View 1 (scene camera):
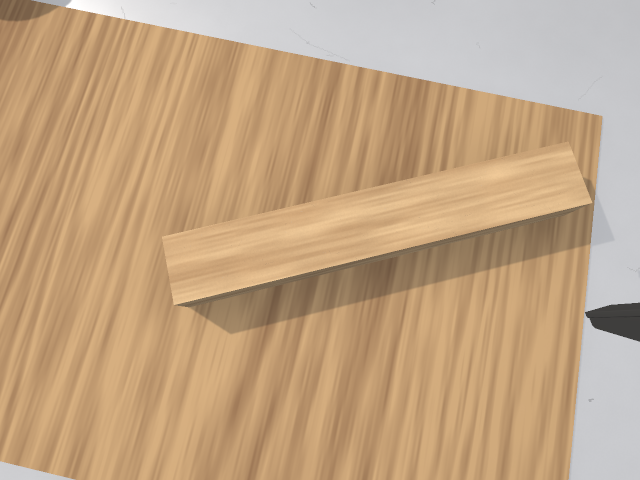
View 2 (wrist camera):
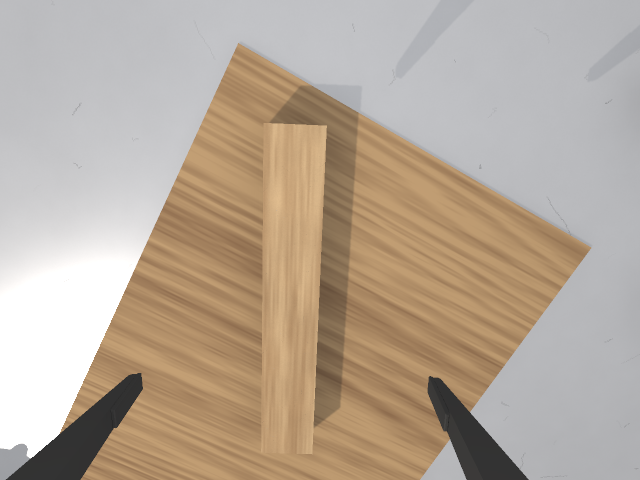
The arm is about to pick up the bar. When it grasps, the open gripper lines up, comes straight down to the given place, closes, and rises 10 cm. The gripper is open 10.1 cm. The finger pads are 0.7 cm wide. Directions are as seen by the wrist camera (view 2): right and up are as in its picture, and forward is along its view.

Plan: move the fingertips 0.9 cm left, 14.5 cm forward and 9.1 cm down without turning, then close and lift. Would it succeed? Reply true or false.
true

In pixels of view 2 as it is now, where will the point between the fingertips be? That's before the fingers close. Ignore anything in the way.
[289, 443]

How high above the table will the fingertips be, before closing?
1.6 cm

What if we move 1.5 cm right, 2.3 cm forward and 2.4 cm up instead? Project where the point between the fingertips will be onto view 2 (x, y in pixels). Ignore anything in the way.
[326, 305]

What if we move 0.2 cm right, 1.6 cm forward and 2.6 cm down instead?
[294, 434]

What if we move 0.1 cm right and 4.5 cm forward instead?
[296, 349]

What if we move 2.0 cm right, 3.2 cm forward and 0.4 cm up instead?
[337, 347]

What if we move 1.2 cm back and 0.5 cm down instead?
[282, 410]

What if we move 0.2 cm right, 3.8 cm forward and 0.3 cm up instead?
[296, 347]

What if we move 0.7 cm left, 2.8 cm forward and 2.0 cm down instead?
[274, 408]
